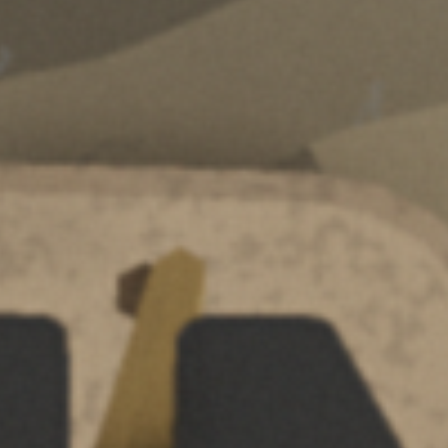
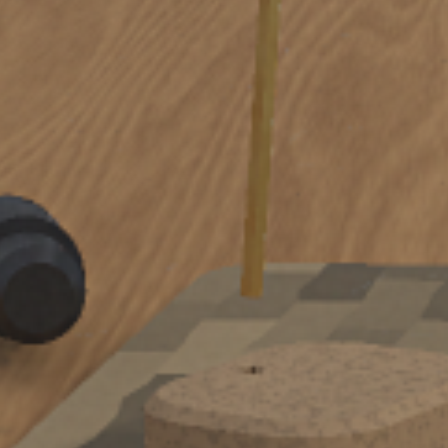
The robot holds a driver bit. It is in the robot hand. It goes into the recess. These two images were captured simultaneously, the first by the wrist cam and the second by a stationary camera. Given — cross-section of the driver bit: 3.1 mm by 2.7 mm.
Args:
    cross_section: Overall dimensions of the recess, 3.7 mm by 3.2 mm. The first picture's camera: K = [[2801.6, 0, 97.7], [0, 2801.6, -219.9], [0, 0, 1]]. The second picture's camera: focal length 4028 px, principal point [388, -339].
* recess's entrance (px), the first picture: [143, 293]
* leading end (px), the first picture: [180, 275]
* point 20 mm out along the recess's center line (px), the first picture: [121, 311]
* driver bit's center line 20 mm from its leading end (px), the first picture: [166, 330]
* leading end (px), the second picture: [251, 295]
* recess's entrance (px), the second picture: [251, 370]
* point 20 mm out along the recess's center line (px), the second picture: [248, 215]
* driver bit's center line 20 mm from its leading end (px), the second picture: [261, 142]
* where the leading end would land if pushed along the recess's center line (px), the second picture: [252, 365]
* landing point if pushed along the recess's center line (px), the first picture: [187, 269]

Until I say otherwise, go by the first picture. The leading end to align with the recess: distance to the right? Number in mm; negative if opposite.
-2.5

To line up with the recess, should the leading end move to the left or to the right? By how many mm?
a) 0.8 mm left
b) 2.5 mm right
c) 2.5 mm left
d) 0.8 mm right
c

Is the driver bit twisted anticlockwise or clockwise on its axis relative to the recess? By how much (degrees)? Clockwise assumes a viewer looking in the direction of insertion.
1.0° anticlockwise

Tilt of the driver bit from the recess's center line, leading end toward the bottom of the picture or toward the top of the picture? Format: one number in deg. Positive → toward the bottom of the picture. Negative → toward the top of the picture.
-5.1

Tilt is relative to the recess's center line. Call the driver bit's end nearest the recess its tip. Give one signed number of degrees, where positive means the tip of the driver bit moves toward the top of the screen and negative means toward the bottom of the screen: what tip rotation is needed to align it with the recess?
-5.1

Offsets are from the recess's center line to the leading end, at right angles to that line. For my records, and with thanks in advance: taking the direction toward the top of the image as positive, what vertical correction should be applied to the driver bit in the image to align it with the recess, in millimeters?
-1.4 mm

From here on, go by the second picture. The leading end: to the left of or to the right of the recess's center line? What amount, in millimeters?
0.2 mm right

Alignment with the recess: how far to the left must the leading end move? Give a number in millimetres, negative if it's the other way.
0.2
